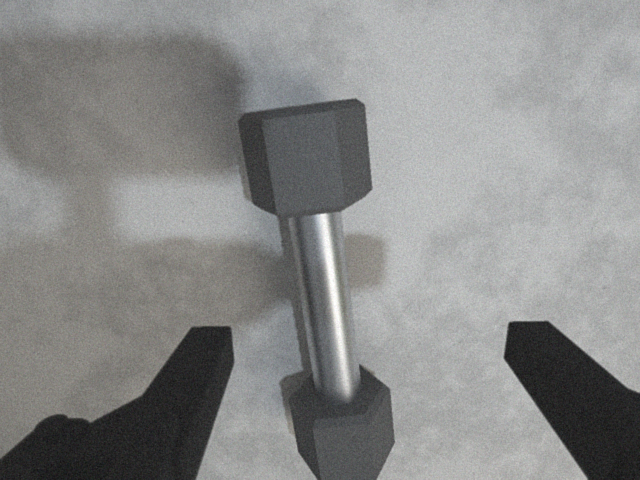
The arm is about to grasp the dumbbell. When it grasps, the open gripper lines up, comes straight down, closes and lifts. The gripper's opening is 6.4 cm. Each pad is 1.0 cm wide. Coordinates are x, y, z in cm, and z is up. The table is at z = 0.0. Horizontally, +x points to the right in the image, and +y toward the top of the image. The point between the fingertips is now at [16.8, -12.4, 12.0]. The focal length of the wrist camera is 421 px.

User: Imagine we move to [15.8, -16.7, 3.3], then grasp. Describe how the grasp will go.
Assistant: It slips out of the fingers as they lift.

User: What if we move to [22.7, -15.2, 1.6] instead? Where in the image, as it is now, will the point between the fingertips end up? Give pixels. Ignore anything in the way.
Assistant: [464, 276]

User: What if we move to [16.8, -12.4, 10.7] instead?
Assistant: [363, 316]

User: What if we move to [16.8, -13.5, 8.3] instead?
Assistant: [355, 309]

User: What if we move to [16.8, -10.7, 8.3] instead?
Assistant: [358, 228]

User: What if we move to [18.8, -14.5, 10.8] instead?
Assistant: [430, 385]

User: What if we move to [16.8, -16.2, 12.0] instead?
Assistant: [363, 468]

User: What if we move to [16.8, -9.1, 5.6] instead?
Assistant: [353, 160]

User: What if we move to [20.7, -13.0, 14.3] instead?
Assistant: [589, 439]
